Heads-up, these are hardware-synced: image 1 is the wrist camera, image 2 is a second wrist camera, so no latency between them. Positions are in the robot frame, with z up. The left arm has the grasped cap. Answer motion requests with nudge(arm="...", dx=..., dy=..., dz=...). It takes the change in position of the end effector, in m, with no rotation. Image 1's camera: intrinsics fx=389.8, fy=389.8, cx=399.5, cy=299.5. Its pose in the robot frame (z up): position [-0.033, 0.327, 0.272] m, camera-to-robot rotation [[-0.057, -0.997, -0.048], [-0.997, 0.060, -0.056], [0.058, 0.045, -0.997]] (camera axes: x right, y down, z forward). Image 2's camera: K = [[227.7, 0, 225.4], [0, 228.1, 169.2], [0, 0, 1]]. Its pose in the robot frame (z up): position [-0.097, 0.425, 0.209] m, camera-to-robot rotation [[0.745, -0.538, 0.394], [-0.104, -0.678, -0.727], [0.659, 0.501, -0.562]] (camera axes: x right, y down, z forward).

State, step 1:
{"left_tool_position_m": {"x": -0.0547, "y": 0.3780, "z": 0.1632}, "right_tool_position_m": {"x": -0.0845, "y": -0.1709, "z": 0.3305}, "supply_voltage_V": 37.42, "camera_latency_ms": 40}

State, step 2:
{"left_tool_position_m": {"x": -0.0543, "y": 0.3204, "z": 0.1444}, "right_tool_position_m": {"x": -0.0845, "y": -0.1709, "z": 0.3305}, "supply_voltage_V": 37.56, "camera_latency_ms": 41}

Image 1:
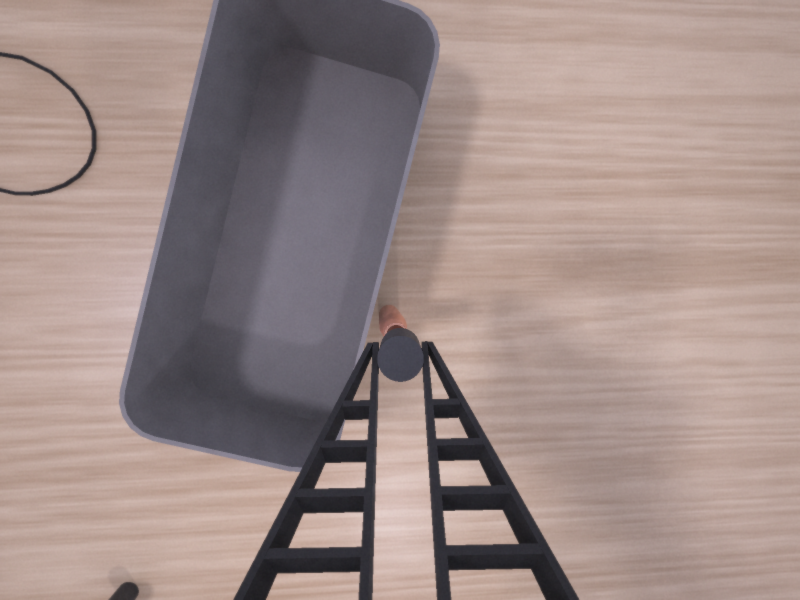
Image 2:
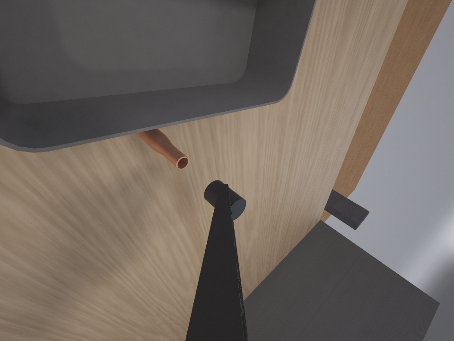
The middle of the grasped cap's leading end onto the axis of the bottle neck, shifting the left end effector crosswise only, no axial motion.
nudge(arm="left", dx=0.0003, dy=-0.0001, dz=0.0000)
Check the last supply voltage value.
37.56 V
